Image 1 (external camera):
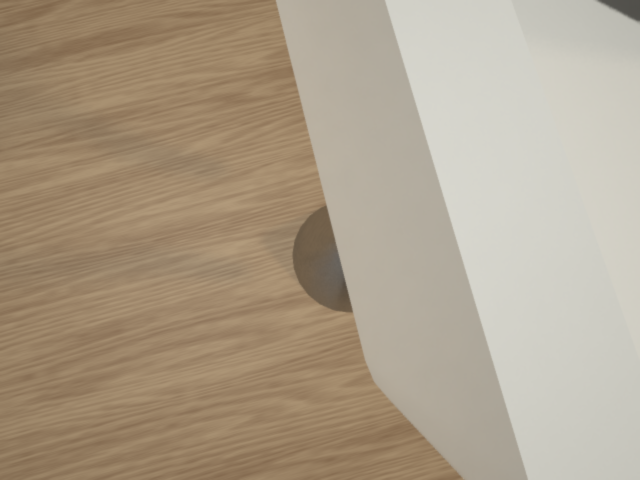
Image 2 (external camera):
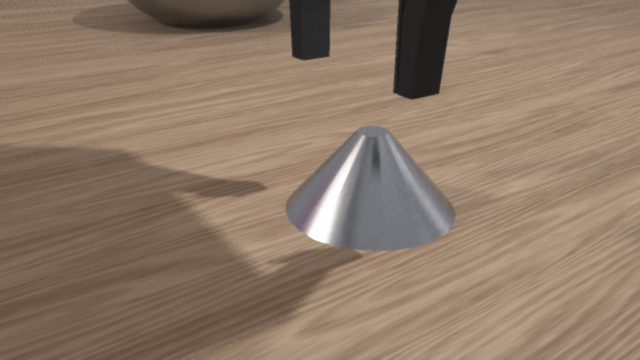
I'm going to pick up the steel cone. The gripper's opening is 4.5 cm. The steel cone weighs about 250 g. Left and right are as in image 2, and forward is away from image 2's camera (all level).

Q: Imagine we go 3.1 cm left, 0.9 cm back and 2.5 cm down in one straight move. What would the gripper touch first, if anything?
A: Nothing
